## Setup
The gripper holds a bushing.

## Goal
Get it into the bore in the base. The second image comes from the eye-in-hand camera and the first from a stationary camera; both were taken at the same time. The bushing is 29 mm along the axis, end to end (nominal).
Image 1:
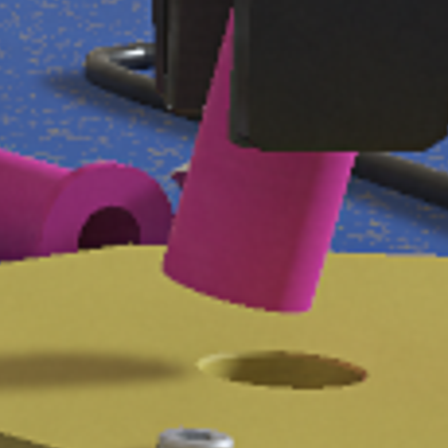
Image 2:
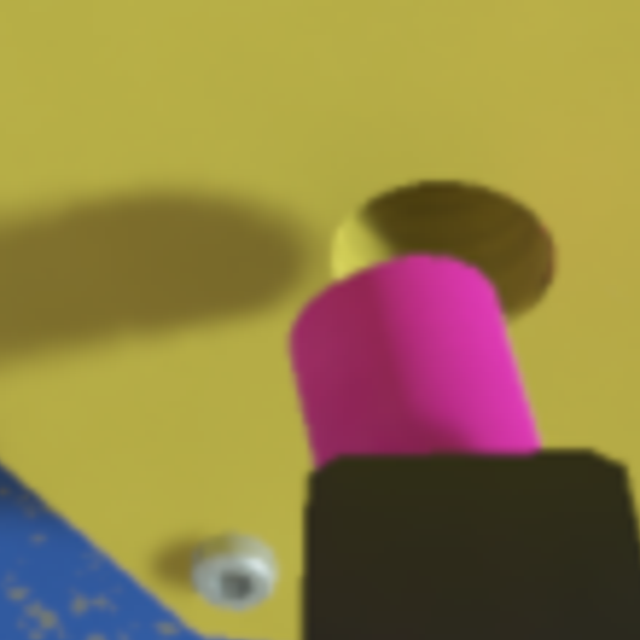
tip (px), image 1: (235, 287)
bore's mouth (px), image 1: (282, 369)
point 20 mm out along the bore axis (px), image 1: (294, 124)
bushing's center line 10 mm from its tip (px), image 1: (268, 170)
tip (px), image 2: (392, 327)
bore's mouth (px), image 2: (443, 260)
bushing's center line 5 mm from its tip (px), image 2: (415, 416)
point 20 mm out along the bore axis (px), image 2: (475, 616)
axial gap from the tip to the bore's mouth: 6 mm
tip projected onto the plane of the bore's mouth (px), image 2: (386, 229)
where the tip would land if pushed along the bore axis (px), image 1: (231, 361)
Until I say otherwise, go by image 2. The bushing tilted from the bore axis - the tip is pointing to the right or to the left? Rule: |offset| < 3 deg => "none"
left
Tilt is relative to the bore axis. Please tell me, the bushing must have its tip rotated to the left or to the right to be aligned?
To the right.
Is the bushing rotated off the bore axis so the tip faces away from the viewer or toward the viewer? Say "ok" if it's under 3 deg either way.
toward
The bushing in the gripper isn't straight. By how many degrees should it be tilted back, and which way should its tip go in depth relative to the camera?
5.1°, tip away from the camera
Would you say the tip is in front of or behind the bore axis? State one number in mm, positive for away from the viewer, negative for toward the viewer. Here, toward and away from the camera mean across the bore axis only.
-3
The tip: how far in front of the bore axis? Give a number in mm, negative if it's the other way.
+3
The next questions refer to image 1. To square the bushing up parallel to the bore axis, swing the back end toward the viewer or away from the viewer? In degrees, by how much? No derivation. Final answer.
away, 1.4 deg
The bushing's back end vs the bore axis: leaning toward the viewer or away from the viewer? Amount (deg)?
toward, 1.4 deg
